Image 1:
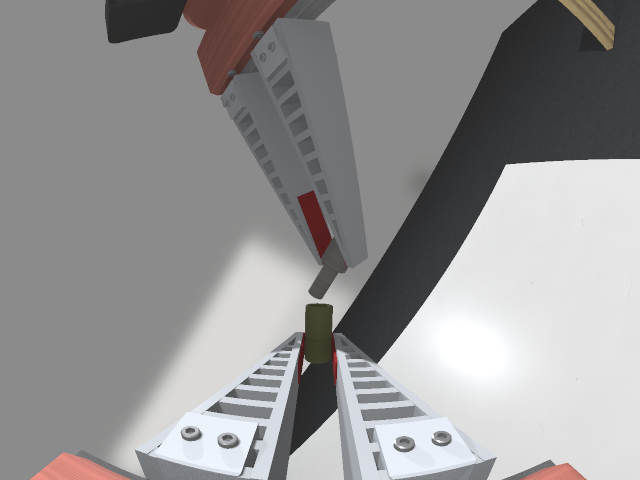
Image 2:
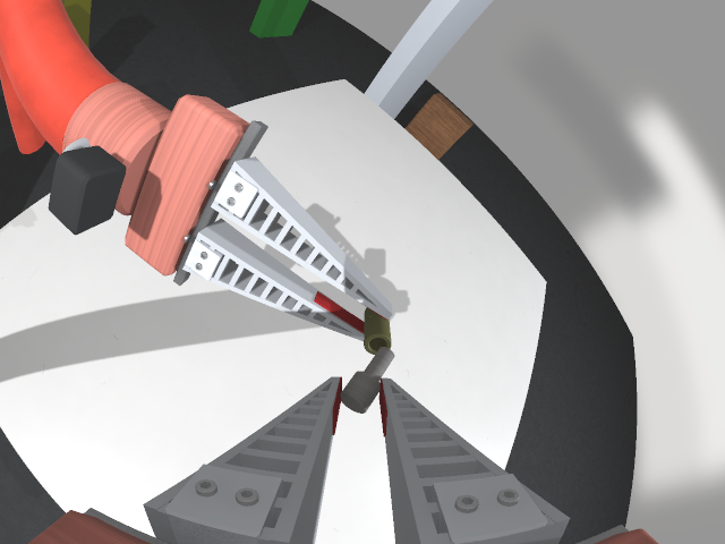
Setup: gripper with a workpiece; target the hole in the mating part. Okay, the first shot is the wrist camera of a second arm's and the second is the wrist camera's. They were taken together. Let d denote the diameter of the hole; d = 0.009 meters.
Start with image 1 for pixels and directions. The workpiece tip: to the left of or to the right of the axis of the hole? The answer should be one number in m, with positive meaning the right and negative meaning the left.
-0.0022

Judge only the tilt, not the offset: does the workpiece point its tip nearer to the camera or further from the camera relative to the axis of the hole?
further

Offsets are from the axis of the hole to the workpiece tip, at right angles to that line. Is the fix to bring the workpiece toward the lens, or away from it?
Toward the lens, 4.1 mm.
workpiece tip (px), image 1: (315, 294)
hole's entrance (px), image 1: (319, 305)
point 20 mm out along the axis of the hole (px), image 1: (320, 267)
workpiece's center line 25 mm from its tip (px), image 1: (339, 255)
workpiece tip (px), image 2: (386, 352)
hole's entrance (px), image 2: (377, 345)
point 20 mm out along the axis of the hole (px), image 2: (378, 372)
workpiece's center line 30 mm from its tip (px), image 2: (356, 398)
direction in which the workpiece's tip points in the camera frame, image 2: [0.51, -0.57, 0.64]
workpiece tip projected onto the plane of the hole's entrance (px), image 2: (386, 346)
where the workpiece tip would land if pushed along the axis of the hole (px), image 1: (315, 304)

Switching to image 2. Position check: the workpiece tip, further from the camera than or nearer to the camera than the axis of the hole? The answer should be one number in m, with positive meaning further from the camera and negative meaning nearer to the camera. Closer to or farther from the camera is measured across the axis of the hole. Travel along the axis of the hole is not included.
0.0010

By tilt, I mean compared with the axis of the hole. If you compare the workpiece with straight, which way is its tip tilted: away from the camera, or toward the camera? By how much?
Toward the camera, 11.4 degrees

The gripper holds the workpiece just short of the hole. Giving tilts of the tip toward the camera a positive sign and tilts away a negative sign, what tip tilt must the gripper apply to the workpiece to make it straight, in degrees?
-11.4°
